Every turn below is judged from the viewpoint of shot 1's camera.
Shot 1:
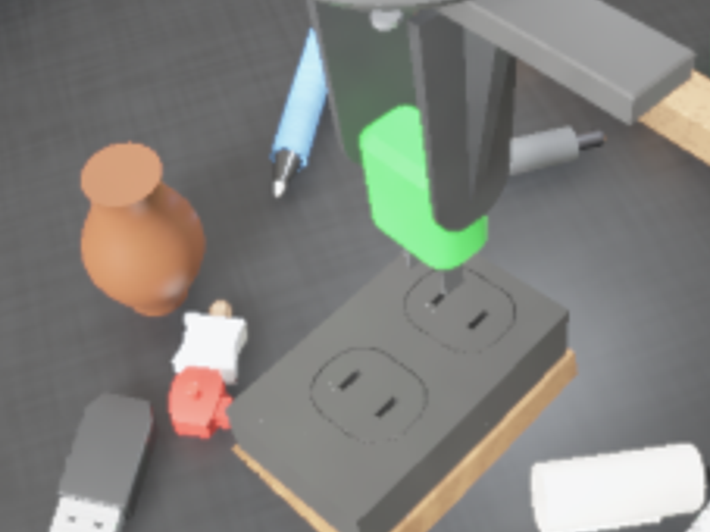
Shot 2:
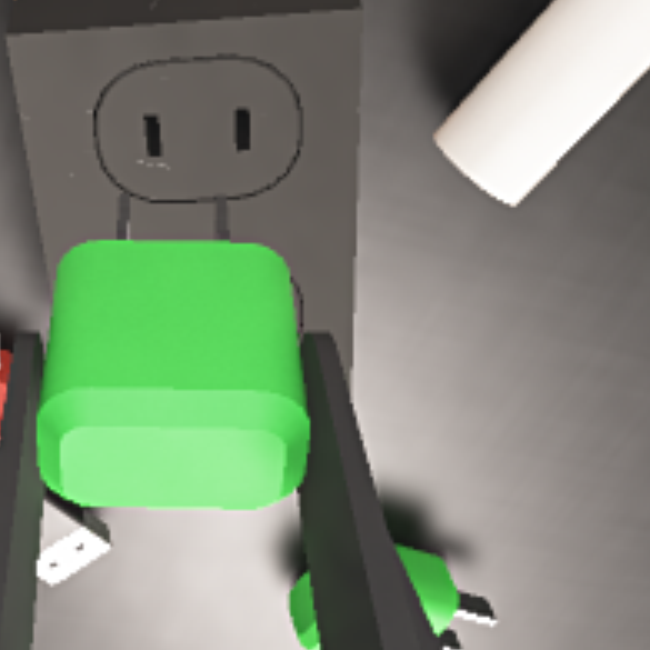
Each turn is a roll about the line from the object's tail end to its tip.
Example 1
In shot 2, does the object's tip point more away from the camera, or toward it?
away
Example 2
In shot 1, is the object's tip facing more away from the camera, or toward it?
away
